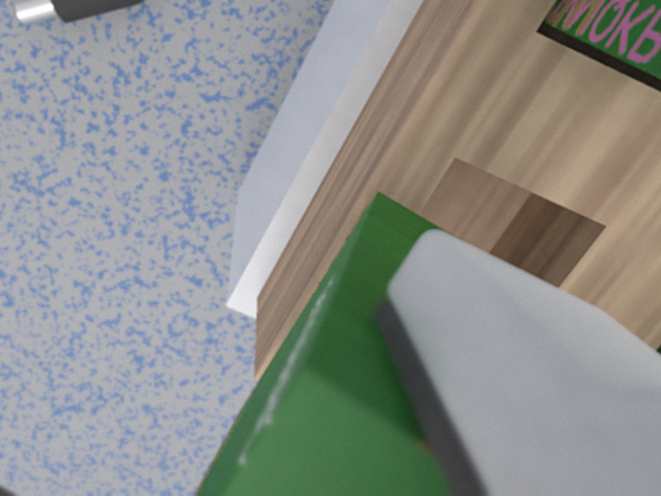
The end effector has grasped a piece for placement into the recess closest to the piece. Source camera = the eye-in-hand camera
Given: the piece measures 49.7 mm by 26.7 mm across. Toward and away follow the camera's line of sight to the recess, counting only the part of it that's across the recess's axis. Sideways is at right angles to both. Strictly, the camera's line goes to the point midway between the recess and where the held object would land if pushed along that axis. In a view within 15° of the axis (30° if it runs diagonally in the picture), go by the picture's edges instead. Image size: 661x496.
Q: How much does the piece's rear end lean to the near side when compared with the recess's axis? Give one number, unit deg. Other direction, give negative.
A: 16.0
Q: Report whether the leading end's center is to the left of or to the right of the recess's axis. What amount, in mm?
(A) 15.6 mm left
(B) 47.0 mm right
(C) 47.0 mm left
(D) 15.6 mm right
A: A
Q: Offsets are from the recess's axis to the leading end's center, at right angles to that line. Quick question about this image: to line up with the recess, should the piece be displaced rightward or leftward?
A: It should be displaced rightward.
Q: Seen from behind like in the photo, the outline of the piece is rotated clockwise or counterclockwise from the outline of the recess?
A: clockwise
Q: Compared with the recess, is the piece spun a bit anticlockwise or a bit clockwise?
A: clockwise
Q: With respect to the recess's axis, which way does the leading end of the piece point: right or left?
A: right
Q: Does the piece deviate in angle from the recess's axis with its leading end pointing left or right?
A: right
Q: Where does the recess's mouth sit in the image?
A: (450,307)
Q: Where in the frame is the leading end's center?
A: (371,348)
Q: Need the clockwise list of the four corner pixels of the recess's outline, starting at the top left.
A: (455,157), (606,226), (446,432), (313,378)
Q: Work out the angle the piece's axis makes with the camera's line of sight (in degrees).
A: 25.6
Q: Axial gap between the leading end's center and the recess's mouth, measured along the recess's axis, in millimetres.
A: 12.3 mm
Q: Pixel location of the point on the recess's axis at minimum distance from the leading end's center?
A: (468,348)
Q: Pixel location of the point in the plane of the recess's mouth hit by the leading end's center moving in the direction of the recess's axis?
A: (362,307)
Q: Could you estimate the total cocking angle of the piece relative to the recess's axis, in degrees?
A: 18.4
